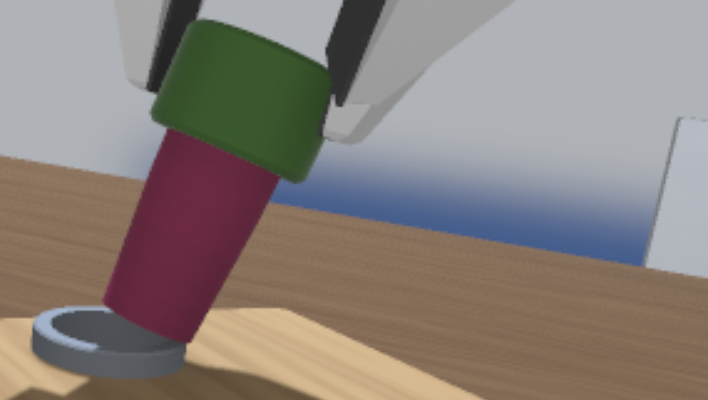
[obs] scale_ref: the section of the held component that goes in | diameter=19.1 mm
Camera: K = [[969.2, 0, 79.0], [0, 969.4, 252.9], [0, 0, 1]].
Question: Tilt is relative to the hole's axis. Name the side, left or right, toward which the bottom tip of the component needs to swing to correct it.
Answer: right

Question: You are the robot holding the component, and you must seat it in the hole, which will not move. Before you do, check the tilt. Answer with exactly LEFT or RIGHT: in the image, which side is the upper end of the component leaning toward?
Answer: RIGHT

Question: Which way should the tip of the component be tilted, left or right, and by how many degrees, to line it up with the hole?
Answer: Right, 17.4 degrees

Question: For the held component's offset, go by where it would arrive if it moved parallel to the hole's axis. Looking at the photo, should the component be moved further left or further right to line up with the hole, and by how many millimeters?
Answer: Further left, 5.8 mm

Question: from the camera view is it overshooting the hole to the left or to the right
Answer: to the right

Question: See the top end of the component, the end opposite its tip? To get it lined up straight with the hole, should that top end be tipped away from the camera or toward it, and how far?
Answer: Toward the camera, 5.7 degrees.

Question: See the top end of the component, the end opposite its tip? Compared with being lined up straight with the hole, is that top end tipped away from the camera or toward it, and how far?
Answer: Away from the camera, 5.7 degrees.

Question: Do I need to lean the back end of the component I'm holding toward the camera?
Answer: Yes.
